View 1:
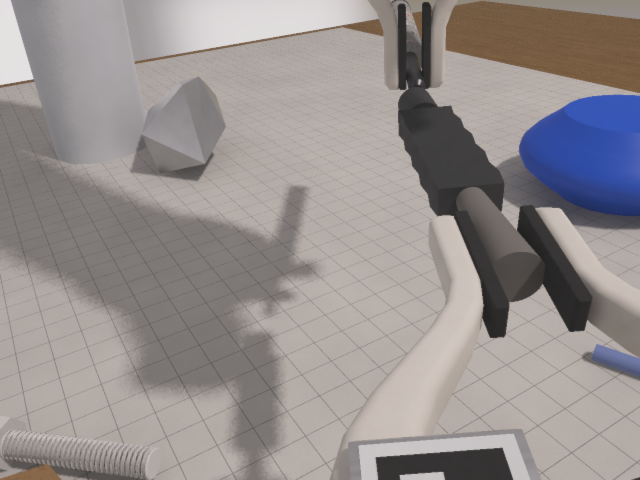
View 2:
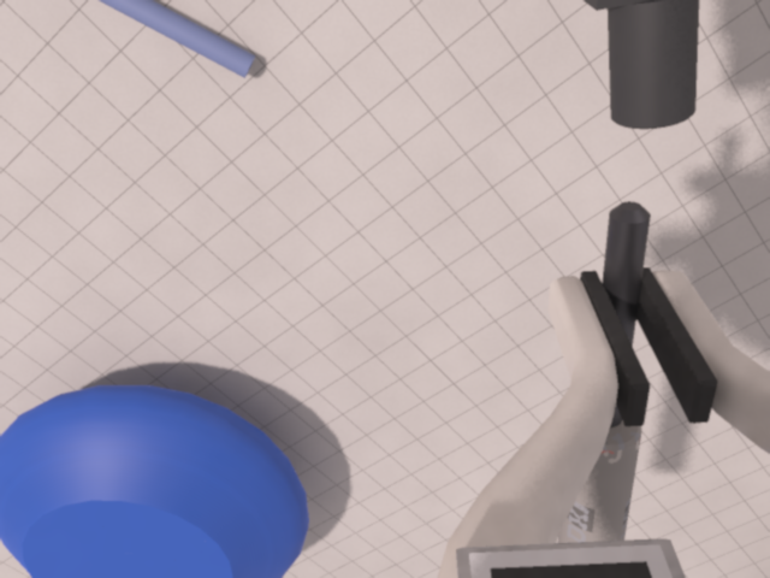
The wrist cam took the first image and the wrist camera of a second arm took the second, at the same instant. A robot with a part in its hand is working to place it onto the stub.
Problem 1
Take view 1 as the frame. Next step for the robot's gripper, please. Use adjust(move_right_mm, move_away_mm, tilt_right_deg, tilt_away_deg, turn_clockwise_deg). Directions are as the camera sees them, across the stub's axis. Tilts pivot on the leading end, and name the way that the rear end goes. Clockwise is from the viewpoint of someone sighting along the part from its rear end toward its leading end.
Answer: adjust(1.6, -0.3, -6, -2, 0)
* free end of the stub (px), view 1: x=417, y=88
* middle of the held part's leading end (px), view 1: x=414, y=103
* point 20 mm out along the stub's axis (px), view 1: x=422, y=111
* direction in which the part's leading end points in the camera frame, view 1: [-0.05, -0.51, 0.86]
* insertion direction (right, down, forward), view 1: [0.07, -0.51, 0.86]
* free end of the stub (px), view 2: x=630, y=205
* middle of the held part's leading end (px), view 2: x=652, y=115
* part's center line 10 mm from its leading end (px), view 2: x=652, y=27
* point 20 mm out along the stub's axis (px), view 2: x=650, y=42
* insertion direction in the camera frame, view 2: [0.07, 0.85, 0.53]
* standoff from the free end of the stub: 11.4 mm
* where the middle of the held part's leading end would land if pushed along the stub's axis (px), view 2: x=640, y=202
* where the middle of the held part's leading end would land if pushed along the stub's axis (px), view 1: x=412, y=91
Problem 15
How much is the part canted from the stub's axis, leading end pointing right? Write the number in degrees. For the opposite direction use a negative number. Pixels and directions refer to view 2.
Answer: 7
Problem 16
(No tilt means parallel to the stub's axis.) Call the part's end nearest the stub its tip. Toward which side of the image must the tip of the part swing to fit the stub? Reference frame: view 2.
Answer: Left
